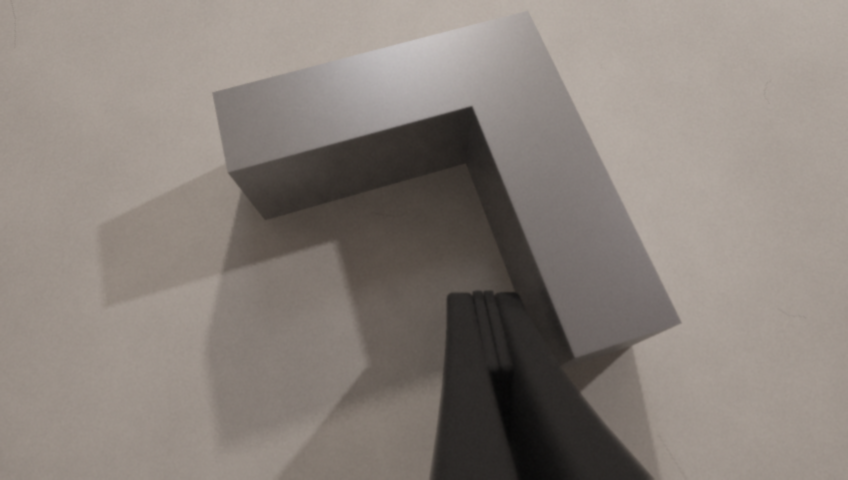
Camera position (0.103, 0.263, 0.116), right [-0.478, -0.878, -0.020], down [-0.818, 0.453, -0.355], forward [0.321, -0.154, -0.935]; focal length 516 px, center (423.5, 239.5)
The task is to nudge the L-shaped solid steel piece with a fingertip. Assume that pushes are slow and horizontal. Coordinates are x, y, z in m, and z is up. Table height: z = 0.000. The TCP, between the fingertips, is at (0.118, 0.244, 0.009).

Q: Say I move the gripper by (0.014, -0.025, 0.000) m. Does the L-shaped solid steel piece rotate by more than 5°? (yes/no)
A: yes
